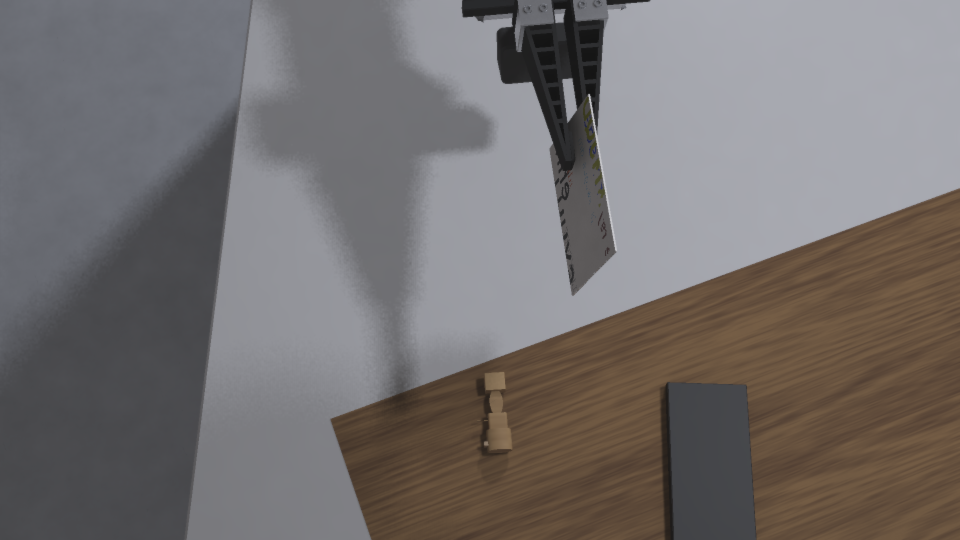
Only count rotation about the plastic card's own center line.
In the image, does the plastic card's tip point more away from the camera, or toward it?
toward

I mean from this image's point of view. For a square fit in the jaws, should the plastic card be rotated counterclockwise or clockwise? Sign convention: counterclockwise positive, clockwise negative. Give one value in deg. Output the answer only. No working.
17

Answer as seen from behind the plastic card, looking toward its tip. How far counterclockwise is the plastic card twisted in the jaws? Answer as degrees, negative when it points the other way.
17

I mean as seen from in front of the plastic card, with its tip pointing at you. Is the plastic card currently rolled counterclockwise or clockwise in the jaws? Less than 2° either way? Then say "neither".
clockwise

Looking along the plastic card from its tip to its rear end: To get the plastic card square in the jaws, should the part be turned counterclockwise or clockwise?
counterclockwise
